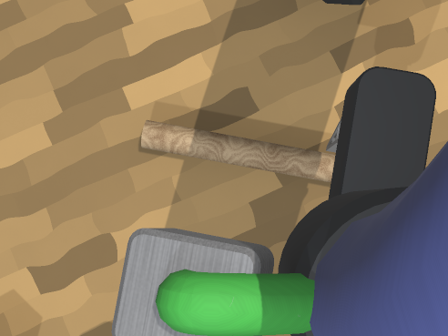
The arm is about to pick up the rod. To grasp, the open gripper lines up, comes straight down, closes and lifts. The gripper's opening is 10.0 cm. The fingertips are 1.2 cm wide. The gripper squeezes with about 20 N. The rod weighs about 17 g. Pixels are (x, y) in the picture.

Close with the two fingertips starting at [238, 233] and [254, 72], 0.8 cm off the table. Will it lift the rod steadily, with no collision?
Yes.
